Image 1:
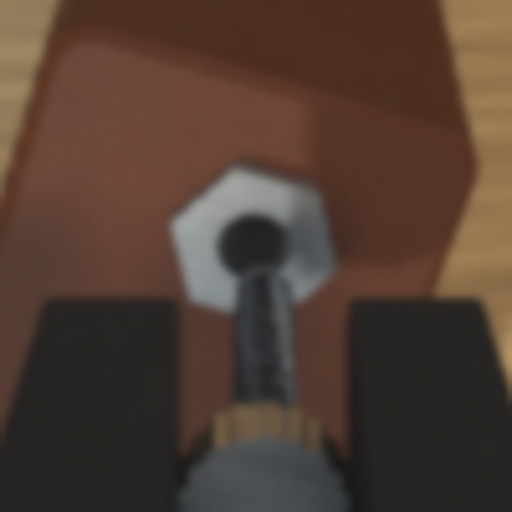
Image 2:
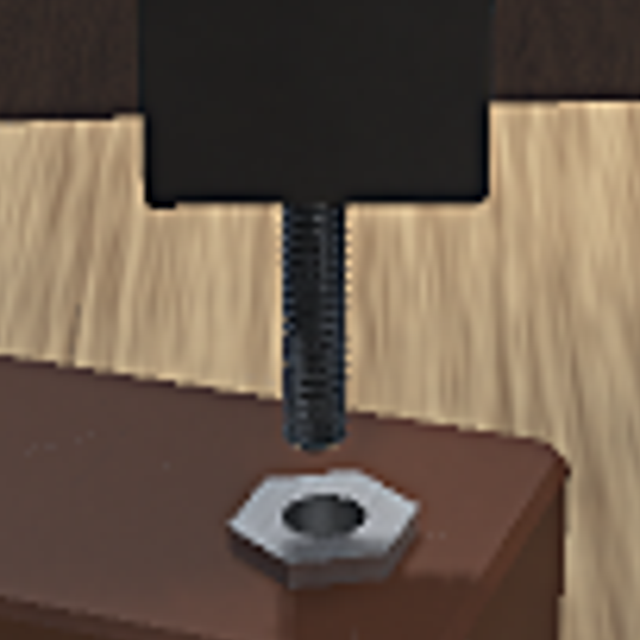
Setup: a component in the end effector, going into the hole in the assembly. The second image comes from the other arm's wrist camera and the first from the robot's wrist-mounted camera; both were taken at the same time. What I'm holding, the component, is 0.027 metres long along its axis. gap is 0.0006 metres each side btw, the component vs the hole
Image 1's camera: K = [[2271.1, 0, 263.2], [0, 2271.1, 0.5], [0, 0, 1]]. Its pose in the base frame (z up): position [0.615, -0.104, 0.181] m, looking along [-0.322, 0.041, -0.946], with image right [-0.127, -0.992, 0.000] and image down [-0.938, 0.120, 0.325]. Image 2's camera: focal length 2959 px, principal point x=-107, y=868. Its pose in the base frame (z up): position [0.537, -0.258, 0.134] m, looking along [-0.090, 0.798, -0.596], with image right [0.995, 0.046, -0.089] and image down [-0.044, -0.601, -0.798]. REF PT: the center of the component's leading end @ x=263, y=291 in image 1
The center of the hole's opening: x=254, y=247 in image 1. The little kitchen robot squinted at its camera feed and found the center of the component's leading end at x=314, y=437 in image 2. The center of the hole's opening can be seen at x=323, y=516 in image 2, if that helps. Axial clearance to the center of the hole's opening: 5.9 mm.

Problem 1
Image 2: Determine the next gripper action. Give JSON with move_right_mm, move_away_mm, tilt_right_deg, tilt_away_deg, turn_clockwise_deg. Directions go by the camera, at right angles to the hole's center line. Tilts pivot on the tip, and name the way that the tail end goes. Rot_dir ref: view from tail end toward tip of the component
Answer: {"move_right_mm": 0.5, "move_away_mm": 0.6, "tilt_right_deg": 0, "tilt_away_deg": 0, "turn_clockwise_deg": 0}
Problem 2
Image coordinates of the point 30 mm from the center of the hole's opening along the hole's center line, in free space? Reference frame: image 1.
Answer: x=252, y=473
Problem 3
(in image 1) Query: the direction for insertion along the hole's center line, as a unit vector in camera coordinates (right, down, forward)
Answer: [0.00, -0.33, 0.95]
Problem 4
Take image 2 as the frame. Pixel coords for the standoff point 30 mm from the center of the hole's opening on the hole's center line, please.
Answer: x=322, y=55
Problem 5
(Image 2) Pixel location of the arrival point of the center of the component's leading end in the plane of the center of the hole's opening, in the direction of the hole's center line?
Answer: x=315, y=521
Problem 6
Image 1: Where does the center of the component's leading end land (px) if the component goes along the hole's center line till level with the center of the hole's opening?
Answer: x=263, y=253
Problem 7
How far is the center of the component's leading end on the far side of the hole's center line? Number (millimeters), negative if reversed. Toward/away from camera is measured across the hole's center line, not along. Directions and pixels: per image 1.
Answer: 0.5
